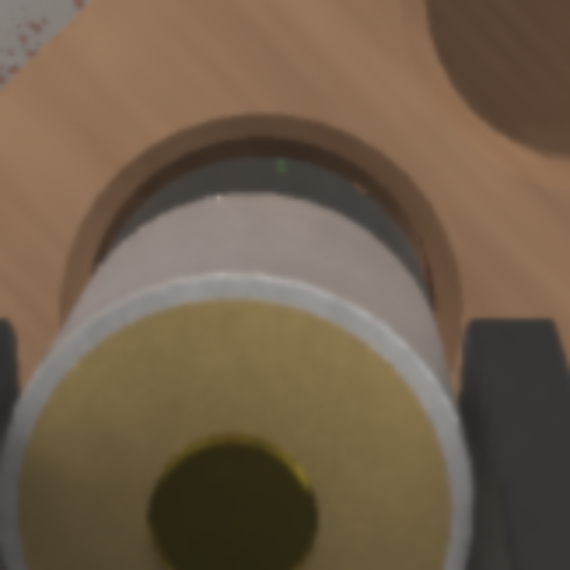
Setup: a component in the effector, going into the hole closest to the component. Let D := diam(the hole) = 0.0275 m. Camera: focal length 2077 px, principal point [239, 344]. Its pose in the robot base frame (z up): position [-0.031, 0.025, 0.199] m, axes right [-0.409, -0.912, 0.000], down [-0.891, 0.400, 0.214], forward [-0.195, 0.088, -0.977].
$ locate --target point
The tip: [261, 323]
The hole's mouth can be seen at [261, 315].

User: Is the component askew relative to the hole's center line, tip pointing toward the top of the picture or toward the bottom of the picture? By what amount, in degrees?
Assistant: 0°

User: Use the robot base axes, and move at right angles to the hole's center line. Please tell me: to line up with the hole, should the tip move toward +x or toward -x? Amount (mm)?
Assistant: +x, 0.2 mm

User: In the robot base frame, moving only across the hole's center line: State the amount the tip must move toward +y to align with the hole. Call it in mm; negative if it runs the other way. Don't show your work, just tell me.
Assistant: -0.1

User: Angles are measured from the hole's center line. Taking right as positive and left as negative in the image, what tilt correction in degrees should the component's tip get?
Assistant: -2°

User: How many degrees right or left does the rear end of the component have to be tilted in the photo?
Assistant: 2° right.

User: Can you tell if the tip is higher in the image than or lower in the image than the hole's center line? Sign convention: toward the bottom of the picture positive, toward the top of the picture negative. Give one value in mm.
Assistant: 0.2

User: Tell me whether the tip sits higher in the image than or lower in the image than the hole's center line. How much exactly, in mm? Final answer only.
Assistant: lower, 0.2 mm

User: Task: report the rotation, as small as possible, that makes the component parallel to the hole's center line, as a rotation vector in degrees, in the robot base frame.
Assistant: [2, -1, 0]

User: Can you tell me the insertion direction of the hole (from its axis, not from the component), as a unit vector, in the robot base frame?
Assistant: [0.00, 0.00, -1.00]

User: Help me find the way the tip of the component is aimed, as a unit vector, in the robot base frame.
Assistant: [-0.02, -0.04, -1.00]
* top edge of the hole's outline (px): [261, 139]
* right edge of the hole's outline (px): [437, 315]
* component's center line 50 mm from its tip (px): [233, 512]
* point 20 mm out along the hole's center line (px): [264, 373]

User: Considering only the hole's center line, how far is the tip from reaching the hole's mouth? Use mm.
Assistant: Hard to tell when looking along the axis: probably 0 to 4 mm. A side view would help.
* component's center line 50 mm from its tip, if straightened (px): [271, 514]
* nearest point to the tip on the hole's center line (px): [261, 320]
